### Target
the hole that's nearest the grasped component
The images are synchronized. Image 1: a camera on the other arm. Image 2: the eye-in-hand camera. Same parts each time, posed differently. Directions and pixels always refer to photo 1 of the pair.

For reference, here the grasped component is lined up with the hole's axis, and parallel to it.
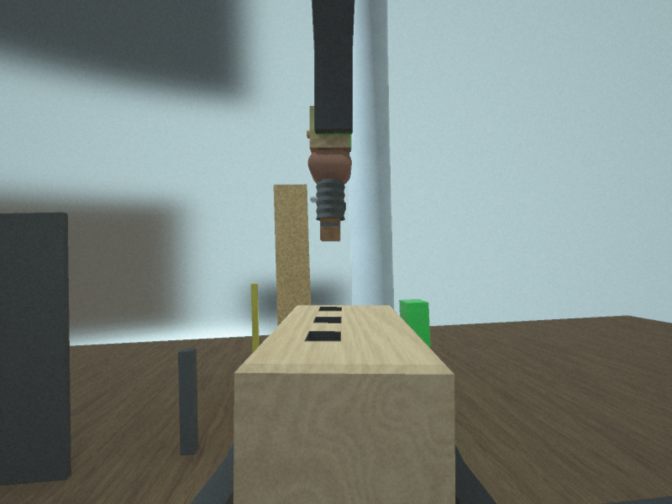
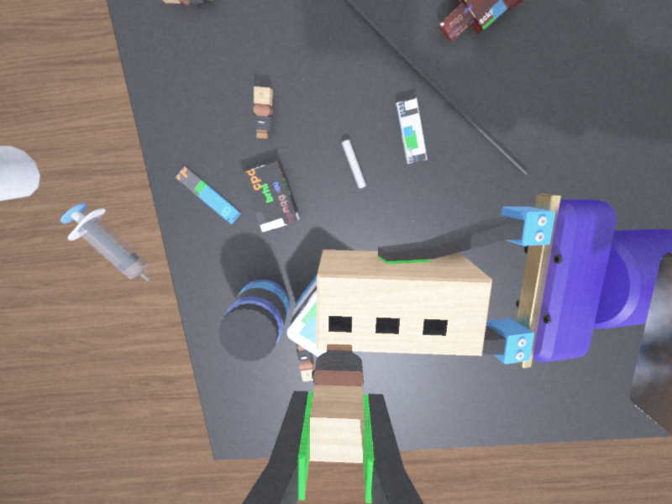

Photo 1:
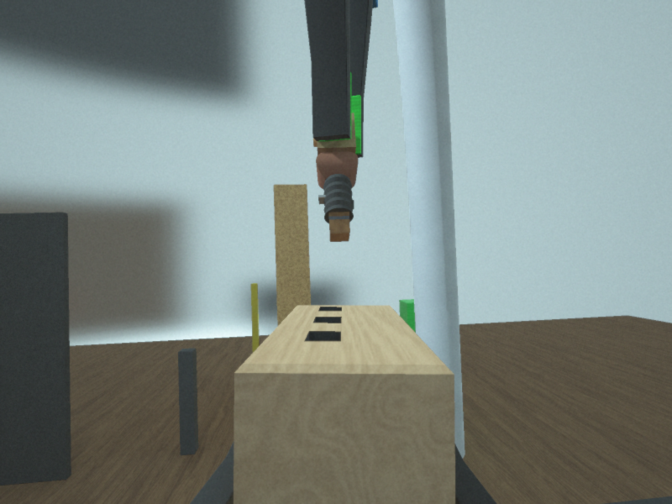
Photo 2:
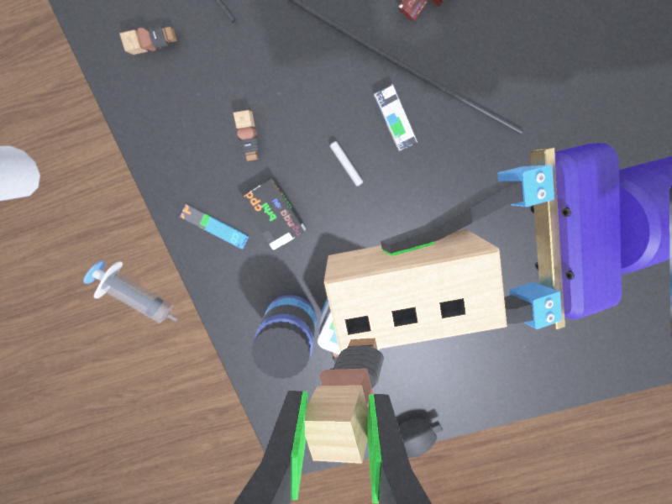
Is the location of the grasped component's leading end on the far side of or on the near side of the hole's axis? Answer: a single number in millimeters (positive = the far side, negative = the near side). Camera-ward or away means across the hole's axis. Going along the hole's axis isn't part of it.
-2.5
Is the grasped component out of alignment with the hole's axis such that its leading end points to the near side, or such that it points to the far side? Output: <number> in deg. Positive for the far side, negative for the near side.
-15

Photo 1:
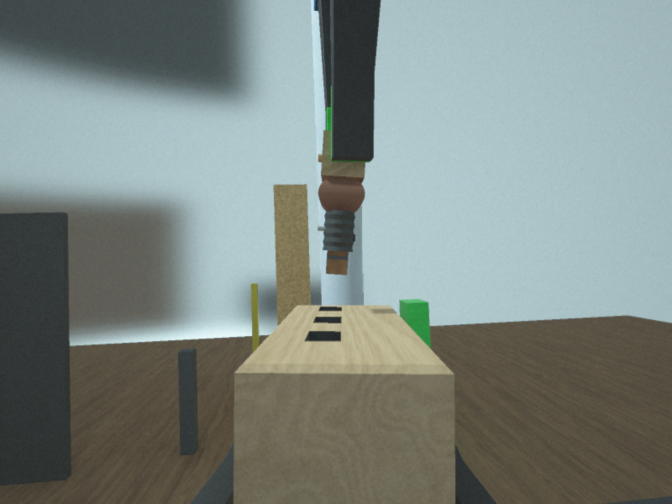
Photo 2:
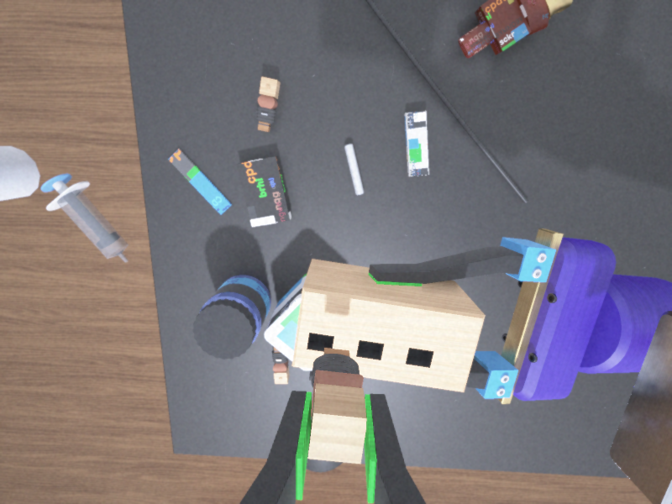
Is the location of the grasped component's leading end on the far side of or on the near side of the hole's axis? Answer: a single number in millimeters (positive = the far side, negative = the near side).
-6.3
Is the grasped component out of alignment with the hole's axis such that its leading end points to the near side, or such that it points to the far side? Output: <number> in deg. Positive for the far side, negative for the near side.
2

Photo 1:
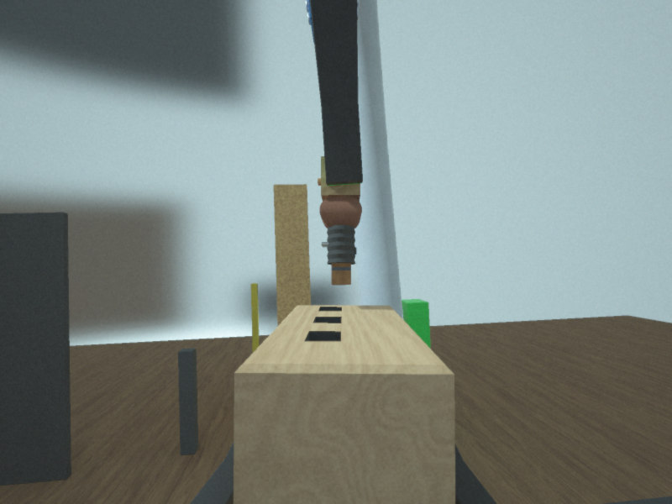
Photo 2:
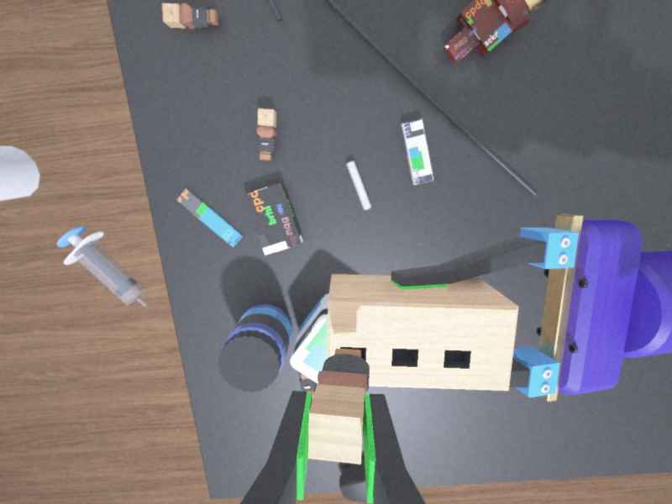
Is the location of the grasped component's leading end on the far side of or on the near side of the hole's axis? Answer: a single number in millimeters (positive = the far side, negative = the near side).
2.1
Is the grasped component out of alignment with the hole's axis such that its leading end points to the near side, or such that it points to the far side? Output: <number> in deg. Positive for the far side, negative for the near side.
-5

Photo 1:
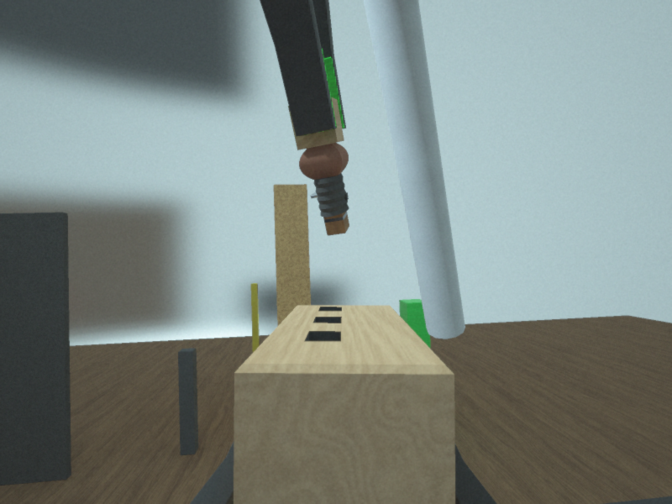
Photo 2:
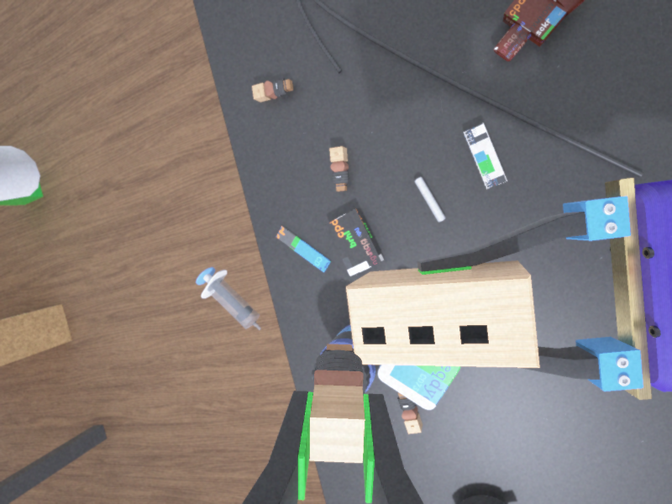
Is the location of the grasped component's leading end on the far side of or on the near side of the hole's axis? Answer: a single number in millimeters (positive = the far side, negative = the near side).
5.7
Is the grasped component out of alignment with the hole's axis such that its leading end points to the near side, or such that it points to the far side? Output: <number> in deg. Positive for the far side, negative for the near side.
18

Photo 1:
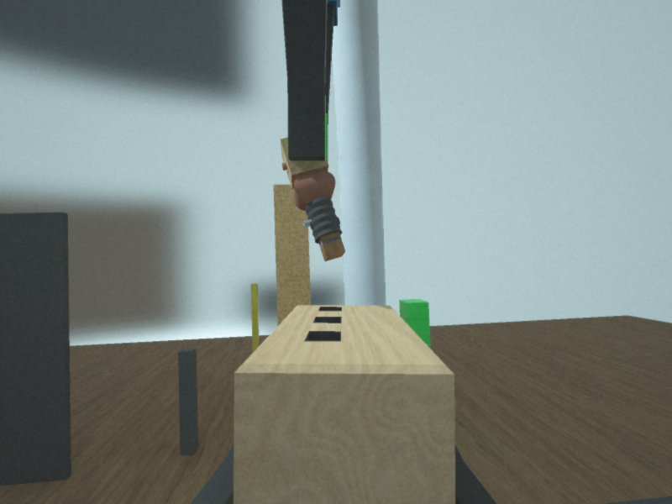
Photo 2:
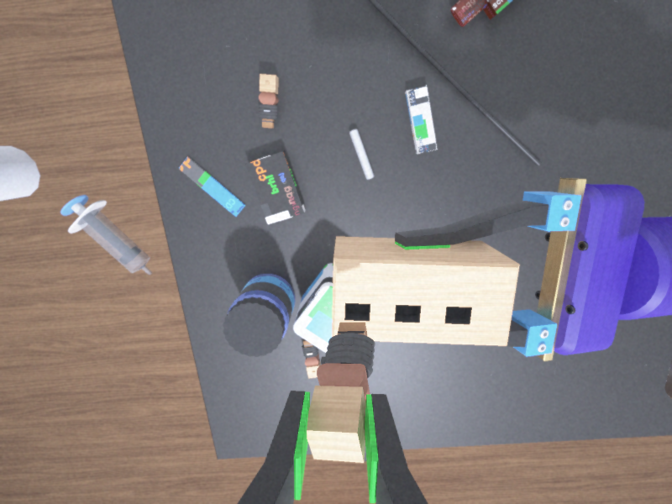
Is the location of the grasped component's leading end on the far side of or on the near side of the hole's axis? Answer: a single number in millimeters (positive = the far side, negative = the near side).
1.9
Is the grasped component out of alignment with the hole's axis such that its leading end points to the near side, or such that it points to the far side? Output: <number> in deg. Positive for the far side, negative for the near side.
-8
